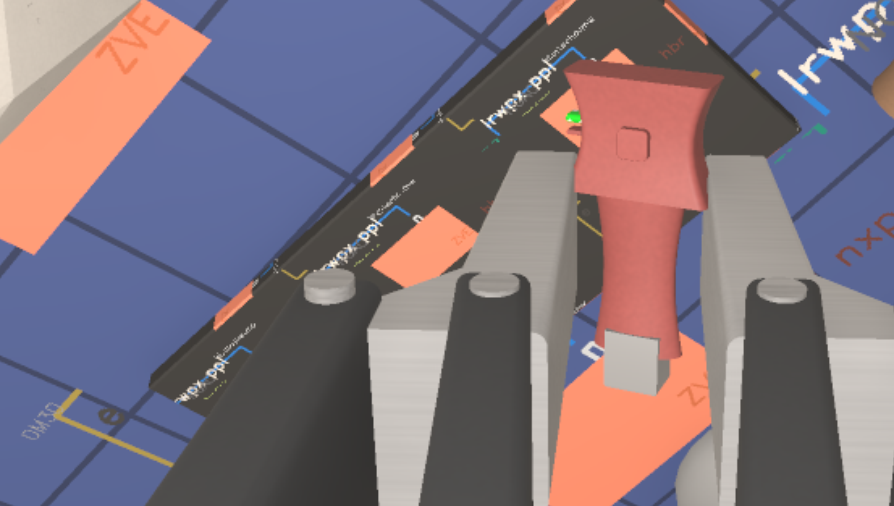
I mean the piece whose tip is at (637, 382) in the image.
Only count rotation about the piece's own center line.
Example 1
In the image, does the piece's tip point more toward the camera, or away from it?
Away

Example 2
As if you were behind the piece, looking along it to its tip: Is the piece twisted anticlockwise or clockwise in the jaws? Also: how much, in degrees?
Clockwise, 20 deg

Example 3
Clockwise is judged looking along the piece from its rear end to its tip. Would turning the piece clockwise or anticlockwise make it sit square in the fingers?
Anticlockwise
